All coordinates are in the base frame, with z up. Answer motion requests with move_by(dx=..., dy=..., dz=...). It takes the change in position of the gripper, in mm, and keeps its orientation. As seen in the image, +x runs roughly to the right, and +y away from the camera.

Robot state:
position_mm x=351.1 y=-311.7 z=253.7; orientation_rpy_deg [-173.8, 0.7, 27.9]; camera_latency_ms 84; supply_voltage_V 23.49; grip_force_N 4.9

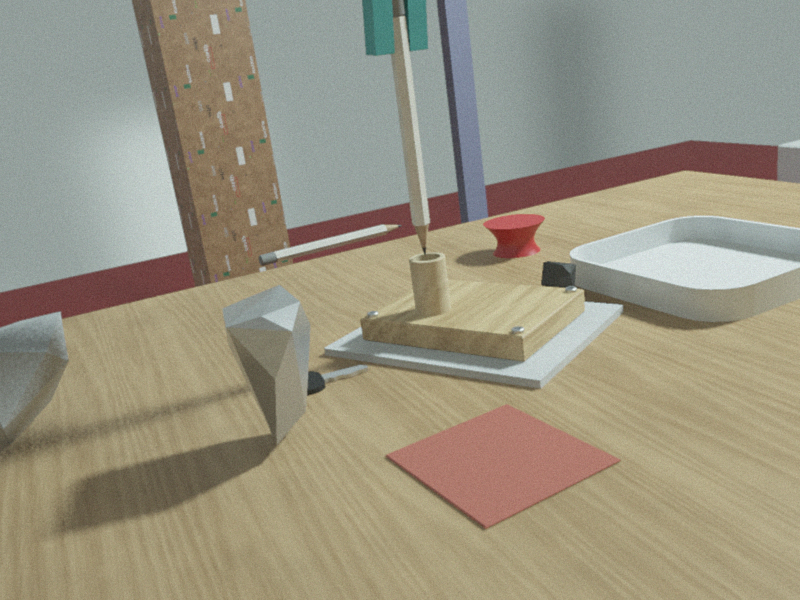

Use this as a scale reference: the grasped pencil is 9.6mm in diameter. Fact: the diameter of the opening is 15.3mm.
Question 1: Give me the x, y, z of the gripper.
x=351.1 y=-311.7 z=253.7
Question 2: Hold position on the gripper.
move_by(dx=0.0, dy=0.0, dz=0.0)
